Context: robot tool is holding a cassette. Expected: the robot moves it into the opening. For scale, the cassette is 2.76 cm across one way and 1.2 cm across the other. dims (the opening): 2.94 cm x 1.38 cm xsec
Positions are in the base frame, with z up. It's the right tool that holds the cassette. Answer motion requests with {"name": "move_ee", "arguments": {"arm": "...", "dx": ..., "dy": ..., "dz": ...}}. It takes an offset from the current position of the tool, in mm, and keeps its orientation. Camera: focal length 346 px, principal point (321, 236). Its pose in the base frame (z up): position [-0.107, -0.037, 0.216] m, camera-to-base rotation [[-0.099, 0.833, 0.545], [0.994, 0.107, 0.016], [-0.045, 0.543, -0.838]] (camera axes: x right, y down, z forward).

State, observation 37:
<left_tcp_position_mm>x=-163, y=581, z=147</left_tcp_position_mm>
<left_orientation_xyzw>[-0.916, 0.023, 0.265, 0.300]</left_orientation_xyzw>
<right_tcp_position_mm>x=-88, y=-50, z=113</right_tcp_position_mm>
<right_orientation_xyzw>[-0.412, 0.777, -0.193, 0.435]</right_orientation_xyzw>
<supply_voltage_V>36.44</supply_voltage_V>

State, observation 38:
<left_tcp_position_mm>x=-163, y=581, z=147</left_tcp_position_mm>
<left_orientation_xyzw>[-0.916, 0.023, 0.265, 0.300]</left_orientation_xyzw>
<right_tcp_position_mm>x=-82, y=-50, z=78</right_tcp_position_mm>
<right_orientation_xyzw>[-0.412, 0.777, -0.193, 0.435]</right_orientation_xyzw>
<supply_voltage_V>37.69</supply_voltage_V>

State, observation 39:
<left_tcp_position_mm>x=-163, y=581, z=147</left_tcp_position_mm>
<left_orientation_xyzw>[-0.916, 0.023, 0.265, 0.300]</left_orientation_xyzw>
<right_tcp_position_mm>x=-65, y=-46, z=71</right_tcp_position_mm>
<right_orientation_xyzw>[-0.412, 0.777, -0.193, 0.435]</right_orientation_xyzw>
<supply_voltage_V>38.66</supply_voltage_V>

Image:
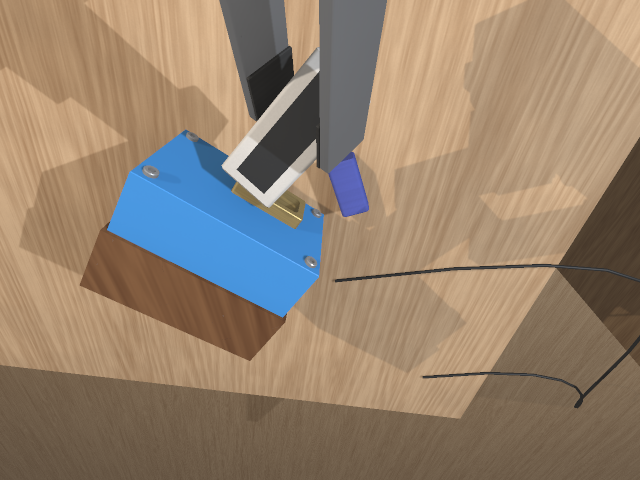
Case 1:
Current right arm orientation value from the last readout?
[-0.412, 0.777, -0.193, 0.435]
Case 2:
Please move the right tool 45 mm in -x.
{"name": "move_ee", "arguments": {"arm": "right", "dx": -45, "dy": 0, "dz": 0}}
